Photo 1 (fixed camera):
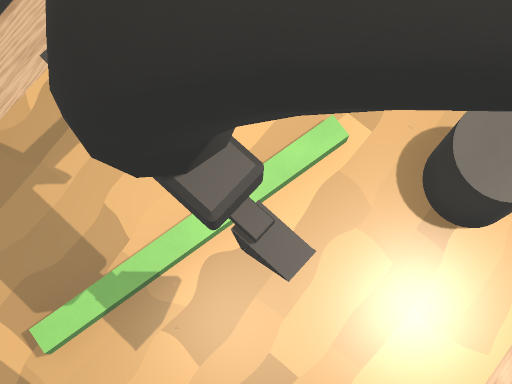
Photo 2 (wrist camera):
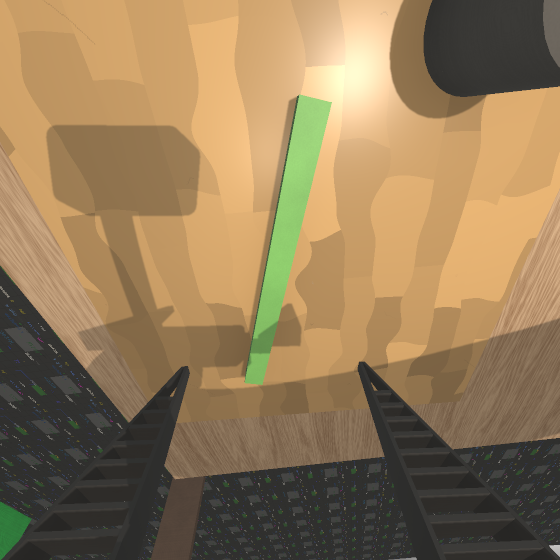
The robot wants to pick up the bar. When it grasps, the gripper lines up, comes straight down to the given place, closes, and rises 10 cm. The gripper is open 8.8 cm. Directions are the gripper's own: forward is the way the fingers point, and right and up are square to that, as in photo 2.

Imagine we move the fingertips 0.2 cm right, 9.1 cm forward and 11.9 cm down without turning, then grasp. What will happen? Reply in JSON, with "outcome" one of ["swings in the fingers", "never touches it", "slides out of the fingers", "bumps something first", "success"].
{"outcome": "success"}

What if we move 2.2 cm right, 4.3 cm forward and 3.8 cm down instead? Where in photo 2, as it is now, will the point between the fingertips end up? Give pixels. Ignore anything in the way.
(303, 354)

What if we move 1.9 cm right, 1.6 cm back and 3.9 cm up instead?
(321, 332)

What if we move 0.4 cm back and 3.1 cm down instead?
(275, 410)

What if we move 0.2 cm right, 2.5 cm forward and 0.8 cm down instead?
(277, 343)

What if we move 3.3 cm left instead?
(210, 368)

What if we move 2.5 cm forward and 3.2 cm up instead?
(273, 290)

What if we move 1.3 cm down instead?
(274, 383)

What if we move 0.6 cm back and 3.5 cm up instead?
(273, 322)
